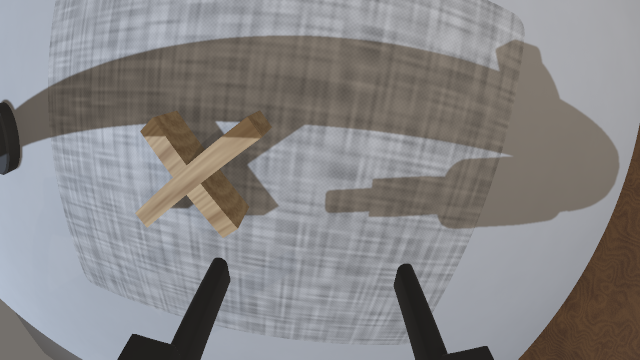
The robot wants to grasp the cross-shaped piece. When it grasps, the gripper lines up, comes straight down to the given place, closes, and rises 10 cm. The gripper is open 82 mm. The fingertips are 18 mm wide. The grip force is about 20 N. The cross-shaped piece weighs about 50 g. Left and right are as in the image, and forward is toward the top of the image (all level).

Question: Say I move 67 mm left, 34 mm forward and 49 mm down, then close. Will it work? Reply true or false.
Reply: true

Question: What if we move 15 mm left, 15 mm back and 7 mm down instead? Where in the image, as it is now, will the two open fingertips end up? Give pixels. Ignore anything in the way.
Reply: [213, 281] and [361, 290]

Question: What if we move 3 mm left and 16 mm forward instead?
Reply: [218, 244] and [394, 251]

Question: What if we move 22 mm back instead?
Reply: [237, 301] and [389, 305]

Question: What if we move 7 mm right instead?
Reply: [242, 272] and [408, 275]

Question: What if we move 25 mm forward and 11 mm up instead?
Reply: [212, 241] and [409, 247]

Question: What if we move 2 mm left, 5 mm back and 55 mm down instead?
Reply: [251, 224] and [373, 228]

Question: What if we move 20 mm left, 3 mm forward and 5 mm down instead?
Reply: [195, 257] and [354, 266]
